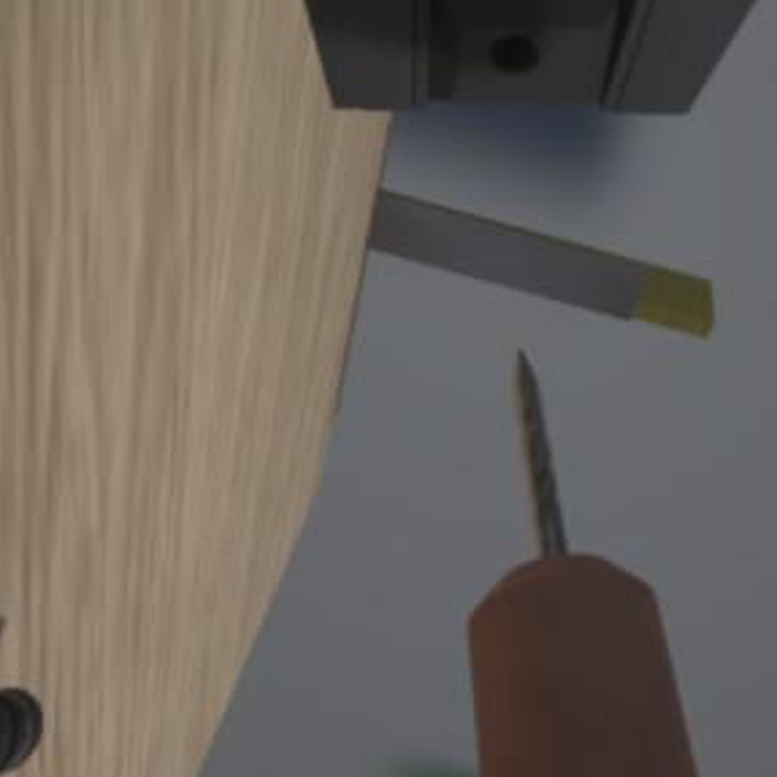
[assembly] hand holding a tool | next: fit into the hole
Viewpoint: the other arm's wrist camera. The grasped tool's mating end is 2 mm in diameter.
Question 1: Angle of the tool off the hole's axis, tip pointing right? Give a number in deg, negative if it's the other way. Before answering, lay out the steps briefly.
Tip at (519, 349)
20 mm back along its center line: (566, 640)
If it were straight, that would be at (541, 659)
The difference has a component of 26.4 px right
At about 17.45 px/mm, that's 26.4 / 17.45 = 1.5 mm
Its back end leans asin(1.5 / 20) = 4° that way, so its tip points left
Final answer: -4
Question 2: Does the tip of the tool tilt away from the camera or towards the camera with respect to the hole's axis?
Away
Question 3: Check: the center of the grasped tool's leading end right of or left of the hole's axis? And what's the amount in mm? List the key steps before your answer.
Tip at (519, 349), hole at (513, 56)
Gap along the axis ≈ 26.2 mm
Pushed straight in, it lands at (501, 78)
Its miss has a component of 14.1 px left
Scale that way ≈ 11.57 px/mm
Offset = 14.1 / 11.57 = 1.2 mm
Final answer: 1.2 mm left
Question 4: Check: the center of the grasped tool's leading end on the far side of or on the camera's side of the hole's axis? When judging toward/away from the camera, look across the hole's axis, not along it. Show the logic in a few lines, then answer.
Tip at (519, 349), hole at (513, 56)
Gap along the axis ≈ 26.2 mm
Pushed straight in, it lands at (501, 78)
Its miss has a component of 20.3 px away from the camera
Scale that way ≈ 8.03 px/mm
Offset = 20.3 / 8.03 = 2.5 mm
Final answer: Far side
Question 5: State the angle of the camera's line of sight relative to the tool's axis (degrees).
54
